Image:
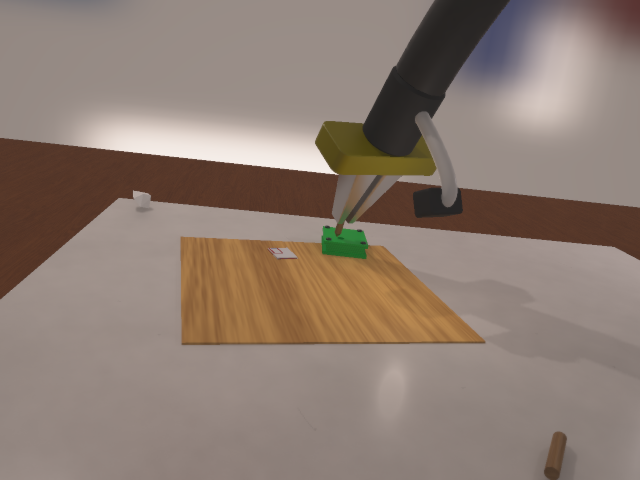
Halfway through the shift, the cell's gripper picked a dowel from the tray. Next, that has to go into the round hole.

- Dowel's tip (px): (336, 236)
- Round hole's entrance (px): (340, 238)
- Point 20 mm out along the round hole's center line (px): (343, 222)
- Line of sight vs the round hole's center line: 74 deg
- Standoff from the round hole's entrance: 0.0021 m
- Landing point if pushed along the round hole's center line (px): (336, 238)
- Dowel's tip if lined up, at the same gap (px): (341, 236)
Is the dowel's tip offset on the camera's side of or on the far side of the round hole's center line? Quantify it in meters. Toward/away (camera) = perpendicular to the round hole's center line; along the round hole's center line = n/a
Hard to tell from this view: probably between 0.0160 m to the camera's side and 0.0020 m to the far side. I'd look again from closer, or from another side.
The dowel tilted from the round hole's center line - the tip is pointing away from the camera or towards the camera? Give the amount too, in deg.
Unclear from this view: somewhere between 10 deg towards and 26 deg away. A closer look or another angle would help.
